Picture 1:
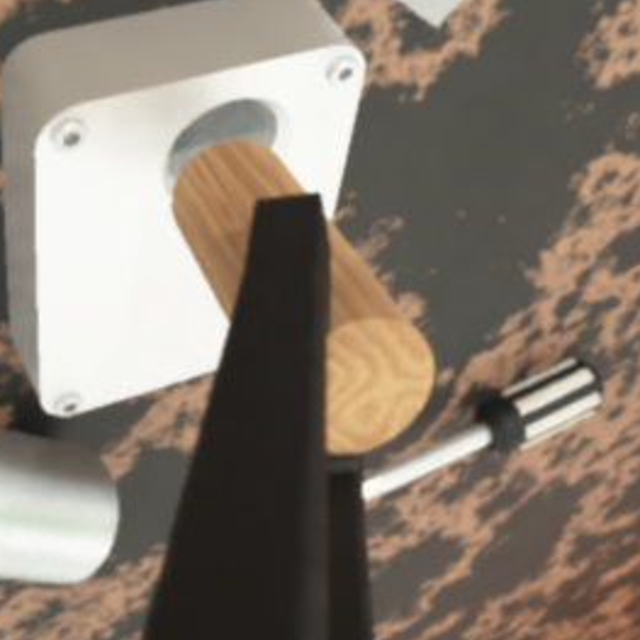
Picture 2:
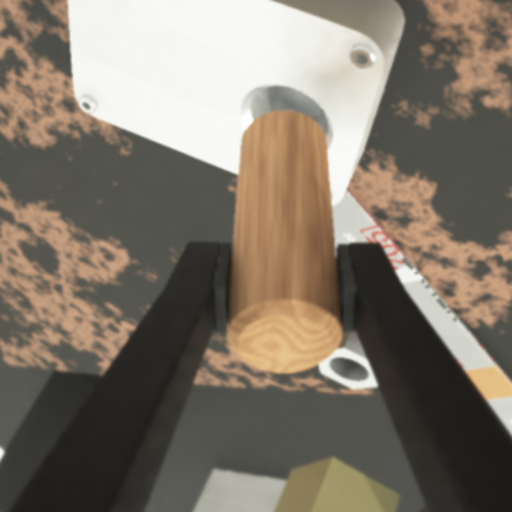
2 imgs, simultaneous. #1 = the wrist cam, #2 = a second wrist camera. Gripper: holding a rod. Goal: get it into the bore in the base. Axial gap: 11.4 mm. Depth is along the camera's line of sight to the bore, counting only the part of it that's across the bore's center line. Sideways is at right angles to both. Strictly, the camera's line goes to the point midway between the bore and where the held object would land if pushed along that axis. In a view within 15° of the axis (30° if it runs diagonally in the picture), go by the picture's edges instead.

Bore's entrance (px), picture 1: (228, 154)
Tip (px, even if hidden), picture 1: (228, 192)
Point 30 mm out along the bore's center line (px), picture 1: (307, 272)
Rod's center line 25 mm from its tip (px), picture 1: (273, 261)
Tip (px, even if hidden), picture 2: (283, 141)
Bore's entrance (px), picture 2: (285, 124)
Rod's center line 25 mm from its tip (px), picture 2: (283, 209)
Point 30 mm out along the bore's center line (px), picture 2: (239, 204)
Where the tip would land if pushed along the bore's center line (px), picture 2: (300, 112)
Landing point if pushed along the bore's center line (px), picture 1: (200, 149)

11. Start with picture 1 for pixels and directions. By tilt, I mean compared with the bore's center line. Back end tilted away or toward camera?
toward

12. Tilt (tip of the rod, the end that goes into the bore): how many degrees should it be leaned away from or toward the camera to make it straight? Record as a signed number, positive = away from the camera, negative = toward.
-22°

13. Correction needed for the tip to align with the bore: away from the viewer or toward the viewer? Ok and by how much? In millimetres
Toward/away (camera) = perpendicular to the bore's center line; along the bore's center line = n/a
5 mm away

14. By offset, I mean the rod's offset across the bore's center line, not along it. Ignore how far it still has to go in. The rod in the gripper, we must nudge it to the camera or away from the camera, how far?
Away from the camera, 5 mm.
